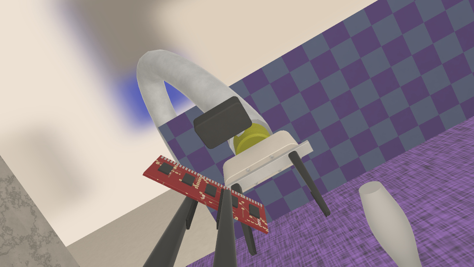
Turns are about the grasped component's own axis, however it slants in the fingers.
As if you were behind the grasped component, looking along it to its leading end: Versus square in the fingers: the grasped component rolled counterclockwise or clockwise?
Clockwise

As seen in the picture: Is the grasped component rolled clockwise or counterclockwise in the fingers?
Clockwise
